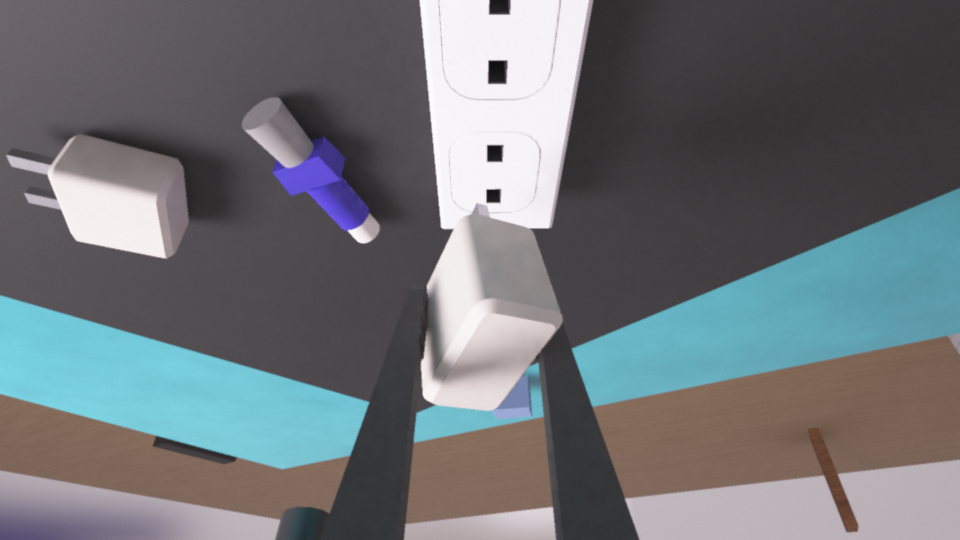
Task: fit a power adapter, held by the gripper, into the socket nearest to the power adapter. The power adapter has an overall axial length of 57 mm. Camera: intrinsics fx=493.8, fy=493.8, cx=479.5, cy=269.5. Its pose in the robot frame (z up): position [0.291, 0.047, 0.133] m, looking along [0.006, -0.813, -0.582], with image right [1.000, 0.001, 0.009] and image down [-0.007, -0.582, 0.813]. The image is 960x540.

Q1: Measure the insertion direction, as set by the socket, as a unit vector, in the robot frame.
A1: [0.00, 0.00, -1.00]
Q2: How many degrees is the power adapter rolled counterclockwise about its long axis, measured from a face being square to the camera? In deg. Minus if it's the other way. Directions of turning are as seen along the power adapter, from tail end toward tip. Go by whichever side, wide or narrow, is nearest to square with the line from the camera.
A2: -30
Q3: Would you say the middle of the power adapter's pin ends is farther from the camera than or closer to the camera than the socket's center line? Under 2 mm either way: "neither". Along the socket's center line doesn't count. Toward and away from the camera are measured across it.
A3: farther
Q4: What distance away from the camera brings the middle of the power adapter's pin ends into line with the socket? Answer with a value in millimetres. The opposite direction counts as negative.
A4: -3
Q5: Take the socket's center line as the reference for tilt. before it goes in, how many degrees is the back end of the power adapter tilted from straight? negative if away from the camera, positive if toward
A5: +11°
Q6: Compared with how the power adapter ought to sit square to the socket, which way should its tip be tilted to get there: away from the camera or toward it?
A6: Toward it
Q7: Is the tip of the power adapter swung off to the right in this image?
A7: No.
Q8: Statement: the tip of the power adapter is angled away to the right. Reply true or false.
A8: false
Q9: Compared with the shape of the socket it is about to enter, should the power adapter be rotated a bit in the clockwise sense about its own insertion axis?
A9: No
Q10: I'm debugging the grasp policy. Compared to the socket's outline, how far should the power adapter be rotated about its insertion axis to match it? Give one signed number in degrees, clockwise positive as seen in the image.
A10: -24°
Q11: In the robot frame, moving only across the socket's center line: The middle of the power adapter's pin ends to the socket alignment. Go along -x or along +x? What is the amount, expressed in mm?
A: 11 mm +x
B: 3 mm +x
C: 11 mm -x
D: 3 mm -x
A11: A
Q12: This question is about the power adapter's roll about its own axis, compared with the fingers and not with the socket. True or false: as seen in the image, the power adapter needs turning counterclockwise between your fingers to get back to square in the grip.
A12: True
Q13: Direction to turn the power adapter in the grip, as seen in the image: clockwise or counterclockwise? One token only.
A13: counterclockwise
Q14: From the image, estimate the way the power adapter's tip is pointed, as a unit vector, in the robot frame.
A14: [-0.13, -0.19, -0.97]
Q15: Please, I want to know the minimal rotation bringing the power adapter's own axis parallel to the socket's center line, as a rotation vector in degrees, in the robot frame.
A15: [11, -7, 0]
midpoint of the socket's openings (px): (494, 176)
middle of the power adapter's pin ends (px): (466, 234)
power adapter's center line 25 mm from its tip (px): (475, 283)
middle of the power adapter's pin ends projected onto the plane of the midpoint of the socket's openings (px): (466, 181)
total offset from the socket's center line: 11 mm
